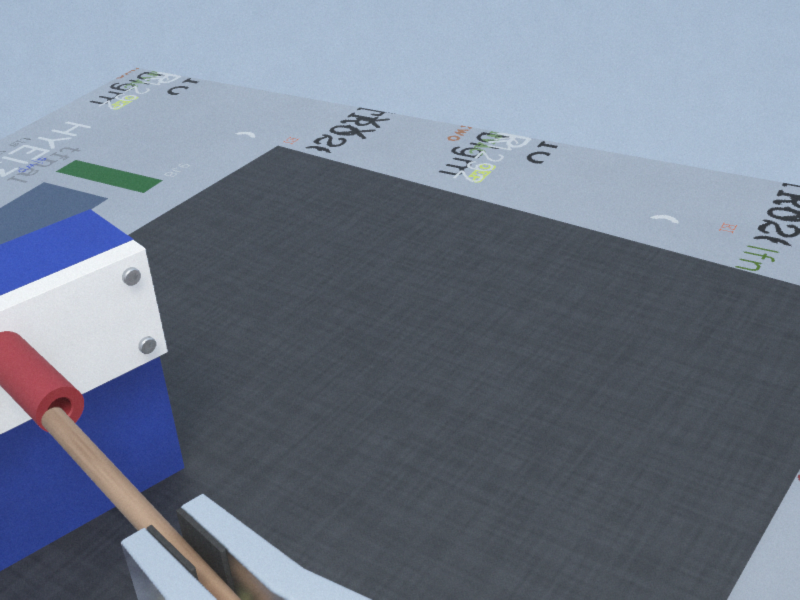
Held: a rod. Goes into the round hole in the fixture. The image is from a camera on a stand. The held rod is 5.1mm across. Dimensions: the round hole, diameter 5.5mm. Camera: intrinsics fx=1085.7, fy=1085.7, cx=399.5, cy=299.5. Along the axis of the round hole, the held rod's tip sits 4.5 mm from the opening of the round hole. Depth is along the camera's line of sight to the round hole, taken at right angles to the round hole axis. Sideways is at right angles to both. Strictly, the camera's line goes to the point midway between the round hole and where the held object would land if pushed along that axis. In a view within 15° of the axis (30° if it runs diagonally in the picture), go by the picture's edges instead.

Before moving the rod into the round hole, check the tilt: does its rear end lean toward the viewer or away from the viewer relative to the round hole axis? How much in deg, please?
4 deg away
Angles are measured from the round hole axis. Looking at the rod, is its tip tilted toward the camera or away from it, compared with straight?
toward
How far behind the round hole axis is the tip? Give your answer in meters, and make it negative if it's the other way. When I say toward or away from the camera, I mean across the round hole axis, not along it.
-0.0035
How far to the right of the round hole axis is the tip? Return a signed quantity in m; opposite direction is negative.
-0.0023
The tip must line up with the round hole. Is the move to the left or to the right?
Right
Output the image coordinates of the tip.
(52, 417)
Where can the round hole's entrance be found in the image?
(60, 409)
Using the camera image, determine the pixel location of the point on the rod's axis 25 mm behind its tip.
(111, 481)
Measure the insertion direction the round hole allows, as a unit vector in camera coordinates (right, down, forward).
[-0.66, -0.38, 0.65]
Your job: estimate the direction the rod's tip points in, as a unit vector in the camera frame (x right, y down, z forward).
[-0.66, -0.45, 0.60]
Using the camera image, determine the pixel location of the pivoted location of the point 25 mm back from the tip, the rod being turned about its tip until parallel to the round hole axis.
(109, 475)
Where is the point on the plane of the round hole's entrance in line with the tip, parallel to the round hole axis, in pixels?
(43, 408)
